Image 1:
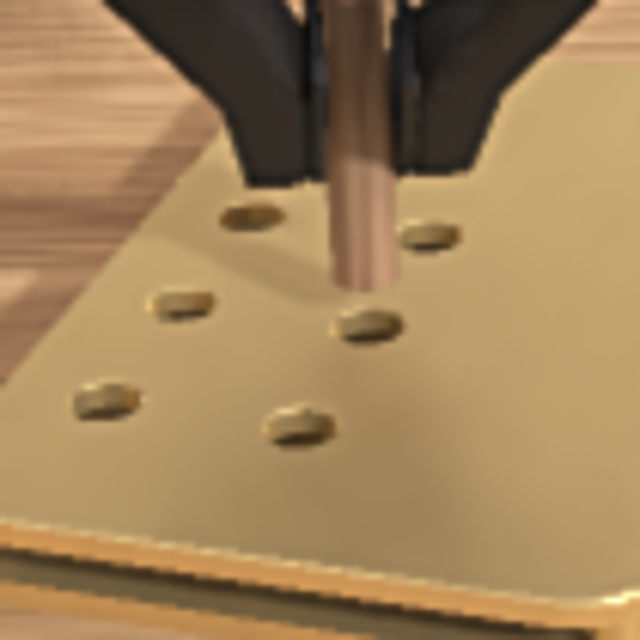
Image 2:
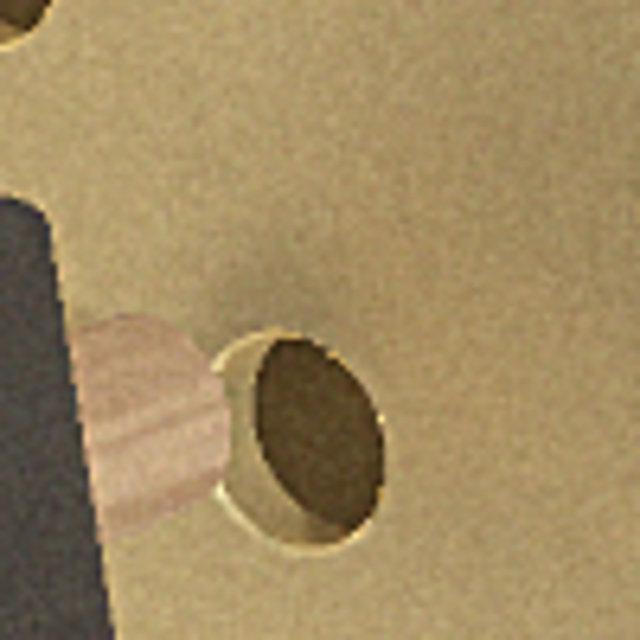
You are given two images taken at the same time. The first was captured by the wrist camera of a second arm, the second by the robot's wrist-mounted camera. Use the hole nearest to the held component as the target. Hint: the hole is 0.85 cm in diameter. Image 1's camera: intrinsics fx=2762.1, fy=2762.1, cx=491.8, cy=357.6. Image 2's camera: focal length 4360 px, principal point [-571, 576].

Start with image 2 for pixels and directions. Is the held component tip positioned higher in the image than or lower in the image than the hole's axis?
higher

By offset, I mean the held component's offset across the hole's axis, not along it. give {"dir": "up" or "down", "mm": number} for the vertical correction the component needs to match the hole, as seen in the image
{"dir": "down", "mm": 3.1}

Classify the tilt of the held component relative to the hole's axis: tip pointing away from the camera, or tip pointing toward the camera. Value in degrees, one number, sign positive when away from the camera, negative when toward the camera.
0.0

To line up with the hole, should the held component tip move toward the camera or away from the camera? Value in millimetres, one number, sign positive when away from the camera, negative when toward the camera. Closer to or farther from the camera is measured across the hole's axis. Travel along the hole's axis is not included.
-2.0

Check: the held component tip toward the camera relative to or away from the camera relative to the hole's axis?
away

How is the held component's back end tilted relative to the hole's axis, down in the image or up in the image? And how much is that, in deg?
0.0 deg
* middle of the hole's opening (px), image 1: [368, 325]
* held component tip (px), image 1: [366, 276]
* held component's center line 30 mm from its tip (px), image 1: [352, 45]
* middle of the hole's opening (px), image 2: [289, 444]
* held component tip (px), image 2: [146, 415]
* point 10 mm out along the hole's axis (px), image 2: [126, 510]
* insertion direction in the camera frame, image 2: [0.73, -0.27, 0.63]
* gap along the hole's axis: 4.8 mm
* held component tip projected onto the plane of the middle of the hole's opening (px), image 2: [223, 385]
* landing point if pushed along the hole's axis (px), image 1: [368, 311]
